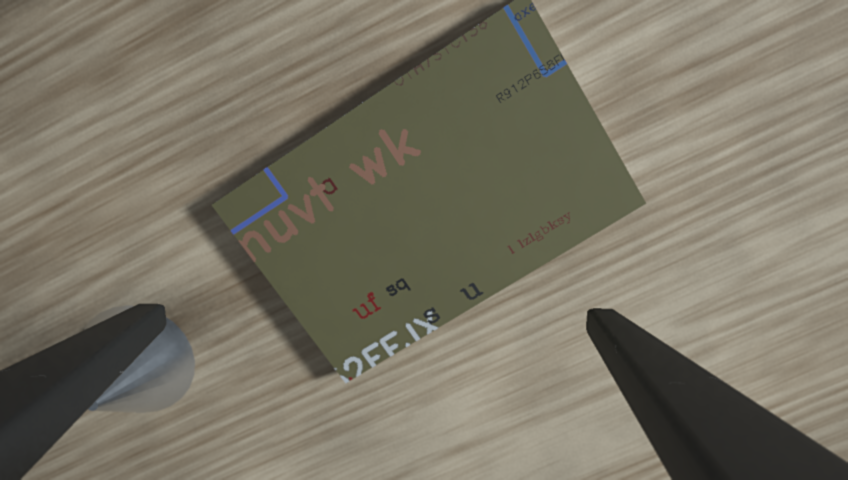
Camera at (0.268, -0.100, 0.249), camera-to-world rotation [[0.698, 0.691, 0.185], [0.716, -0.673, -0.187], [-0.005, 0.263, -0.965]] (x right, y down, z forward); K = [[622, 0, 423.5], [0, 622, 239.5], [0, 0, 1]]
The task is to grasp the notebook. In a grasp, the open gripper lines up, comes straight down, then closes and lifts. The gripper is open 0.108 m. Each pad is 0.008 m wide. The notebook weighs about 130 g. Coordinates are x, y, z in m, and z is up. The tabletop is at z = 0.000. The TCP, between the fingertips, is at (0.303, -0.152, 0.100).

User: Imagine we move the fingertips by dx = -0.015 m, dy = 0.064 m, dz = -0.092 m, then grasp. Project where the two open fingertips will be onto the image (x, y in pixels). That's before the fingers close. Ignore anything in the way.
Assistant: (342, 83) and (629, 86)

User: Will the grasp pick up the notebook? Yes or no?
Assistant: No
